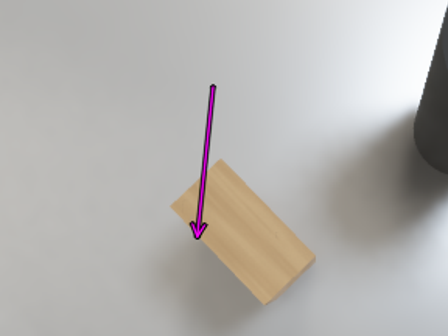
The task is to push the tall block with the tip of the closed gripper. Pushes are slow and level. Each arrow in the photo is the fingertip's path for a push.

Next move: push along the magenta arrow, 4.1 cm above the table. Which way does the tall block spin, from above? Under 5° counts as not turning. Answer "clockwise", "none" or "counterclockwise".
counterclockwise

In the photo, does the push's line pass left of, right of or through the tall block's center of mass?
Left of it

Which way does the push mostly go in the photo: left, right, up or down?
down
